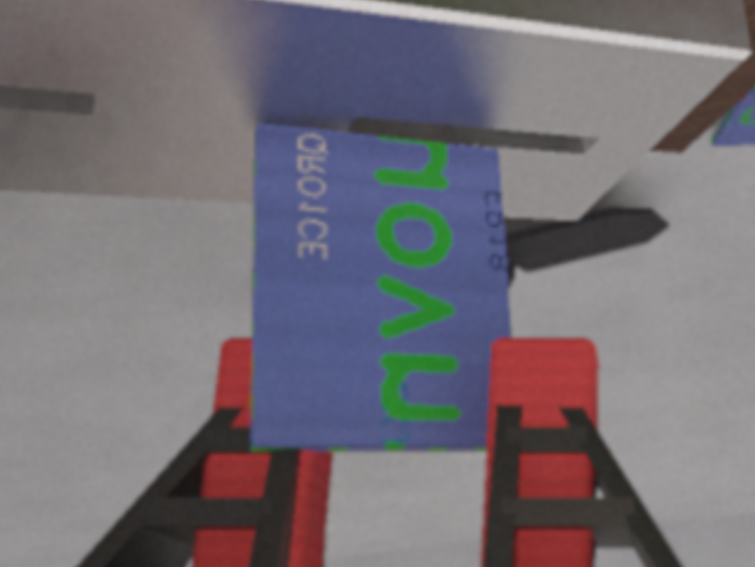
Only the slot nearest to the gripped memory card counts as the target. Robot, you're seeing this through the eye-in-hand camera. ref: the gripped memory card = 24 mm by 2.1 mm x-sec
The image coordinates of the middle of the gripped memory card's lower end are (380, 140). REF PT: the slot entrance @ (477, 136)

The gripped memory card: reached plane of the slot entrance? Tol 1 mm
Yes

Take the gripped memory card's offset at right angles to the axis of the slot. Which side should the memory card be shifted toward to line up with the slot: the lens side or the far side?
the far side

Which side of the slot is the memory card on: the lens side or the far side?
the lens side

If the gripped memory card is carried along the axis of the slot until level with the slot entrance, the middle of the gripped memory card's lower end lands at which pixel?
(379, 133)

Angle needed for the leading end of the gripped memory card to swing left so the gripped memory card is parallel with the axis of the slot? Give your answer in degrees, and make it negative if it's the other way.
+2

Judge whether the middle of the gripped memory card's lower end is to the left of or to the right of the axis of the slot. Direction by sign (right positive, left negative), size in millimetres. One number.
-9.7

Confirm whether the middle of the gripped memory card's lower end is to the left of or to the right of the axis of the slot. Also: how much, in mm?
Left, 9.7 mm

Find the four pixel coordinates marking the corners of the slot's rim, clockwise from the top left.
(355, 116), (600, 138), (584, 154), (345, 135)

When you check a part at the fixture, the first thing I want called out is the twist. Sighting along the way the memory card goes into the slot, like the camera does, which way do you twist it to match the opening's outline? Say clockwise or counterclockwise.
clockwise

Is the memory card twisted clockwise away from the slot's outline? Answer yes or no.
No

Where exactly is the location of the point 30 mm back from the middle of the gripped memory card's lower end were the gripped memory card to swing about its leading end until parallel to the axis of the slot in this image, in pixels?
(401, 433)

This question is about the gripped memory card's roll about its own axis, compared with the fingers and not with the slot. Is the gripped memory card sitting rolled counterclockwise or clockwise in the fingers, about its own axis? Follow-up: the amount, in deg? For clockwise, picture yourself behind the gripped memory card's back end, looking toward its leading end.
Clockwise, 24°

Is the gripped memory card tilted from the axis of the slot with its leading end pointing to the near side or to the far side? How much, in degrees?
Far side, 4°

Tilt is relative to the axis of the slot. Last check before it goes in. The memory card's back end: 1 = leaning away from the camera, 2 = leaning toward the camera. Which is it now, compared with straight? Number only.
2

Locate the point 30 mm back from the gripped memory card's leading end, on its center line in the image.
(389, 428)
